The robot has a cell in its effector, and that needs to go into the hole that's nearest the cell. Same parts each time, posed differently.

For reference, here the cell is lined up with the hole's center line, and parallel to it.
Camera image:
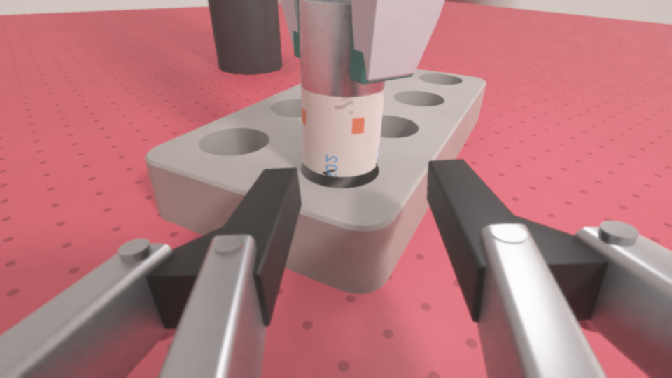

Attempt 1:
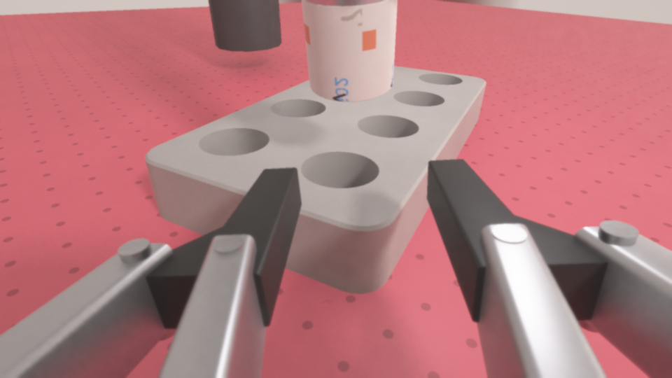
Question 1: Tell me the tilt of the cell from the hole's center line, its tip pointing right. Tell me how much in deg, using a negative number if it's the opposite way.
4
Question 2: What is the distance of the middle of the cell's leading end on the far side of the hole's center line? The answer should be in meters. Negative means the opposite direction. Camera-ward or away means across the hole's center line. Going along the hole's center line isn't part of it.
0.002
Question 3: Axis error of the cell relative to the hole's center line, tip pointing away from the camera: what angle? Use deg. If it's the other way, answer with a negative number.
10
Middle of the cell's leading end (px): (351, 83)
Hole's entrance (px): (340, 168)
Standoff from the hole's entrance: 0.029 m

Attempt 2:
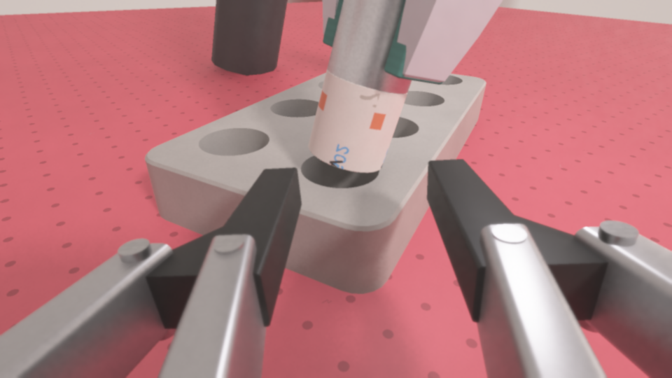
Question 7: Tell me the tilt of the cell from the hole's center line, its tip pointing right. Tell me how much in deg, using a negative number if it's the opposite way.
-13
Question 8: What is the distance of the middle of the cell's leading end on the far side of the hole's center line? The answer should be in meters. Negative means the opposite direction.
-0.002
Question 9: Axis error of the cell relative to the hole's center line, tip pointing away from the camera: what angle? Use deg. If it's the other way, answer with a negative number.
-5
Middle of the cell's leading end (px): (345, 155)
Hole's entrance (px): (340, 168)
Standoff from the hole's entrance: 0.006 m

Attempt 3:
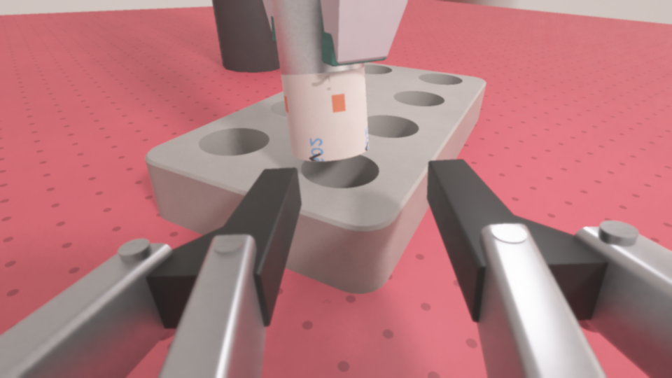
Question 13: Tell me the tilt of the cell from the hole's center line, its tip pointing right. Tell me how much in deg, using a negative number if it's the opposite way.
6
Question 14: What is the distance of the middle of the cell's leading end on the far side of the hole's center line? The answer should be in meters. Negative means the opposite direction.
-0.002
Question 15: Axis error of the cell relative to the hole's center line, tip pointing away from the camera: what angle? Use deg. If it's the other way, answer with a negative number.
-10
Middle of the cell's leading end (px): (330, 150)
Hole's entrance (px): (340, 168)
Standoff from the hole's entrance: 0.008 m
